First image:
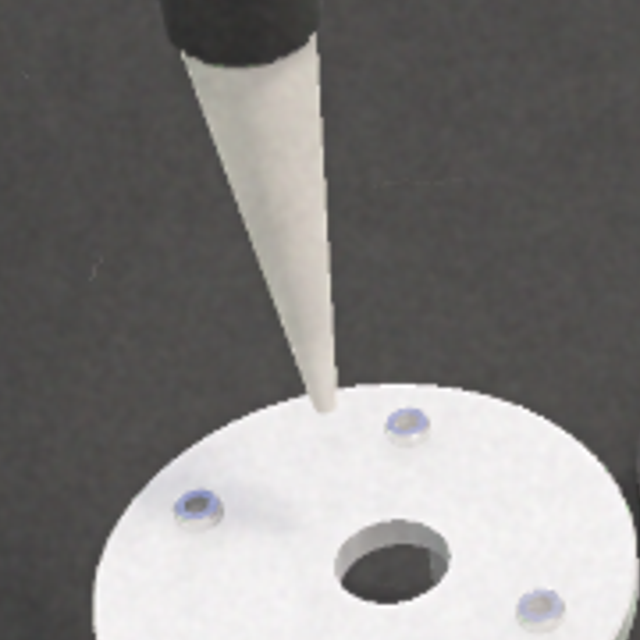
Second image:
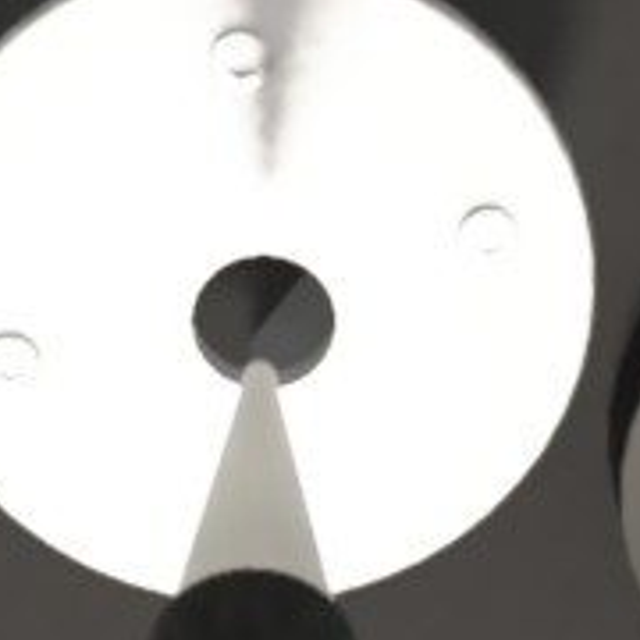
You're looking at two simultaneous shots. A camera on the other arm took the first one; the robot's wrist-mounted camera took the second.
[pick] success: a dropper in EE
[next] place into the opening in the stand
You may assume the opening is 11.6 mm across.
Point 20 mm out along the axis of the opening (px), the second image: (261, 429)
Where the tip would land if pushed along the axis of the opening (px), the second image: (262, 273)

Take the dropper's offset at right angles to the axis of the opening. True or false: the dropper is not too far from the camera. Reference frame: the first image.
False

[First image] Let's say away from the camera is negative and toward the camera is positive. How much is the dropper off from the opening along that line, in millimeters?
-2 mm
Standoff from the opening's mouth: 20 mm
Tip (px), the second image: (259, 375)
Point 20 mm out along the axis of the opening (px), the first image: (364, 414)
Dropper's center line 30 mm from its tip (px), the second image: (254, 569)
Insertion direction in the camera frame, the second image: [-0.01, -0.44, 0.90]
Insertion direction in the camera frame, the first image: [0.00, 0.67, 0.74]
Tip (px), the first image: (325, 406)
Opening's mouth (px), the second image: (263, 322)

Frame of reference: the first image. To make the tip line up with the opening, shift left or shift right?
Right

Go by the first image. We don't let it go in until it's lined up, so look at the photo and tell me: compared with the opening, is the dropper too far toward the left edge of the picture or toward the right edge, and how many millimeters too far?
Toward the left edge, 3 mm
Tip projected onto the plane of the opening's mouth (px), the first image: (355, 550)
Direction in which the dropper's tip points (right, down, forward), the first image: [0.00, 0.67, 0.74]
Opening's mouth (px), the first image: (392, 561)
